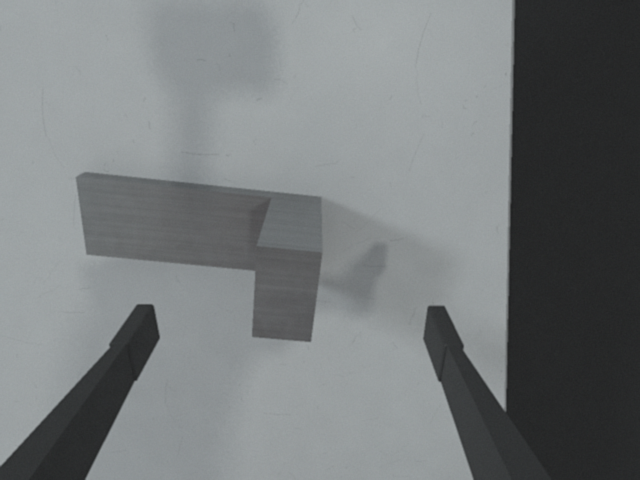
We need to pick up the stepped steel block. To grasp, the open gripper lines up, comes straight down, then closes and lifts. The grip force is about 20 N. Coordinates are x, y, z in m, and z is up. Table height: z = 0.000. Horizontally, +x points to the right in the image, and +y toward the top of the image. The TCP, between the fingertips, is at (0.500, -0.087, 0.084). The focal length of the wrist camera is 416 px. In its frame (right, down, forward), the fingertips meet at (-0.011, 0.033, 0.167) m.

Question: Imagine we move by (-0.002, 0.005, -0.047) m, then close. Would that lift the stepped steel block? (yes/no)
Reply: yes
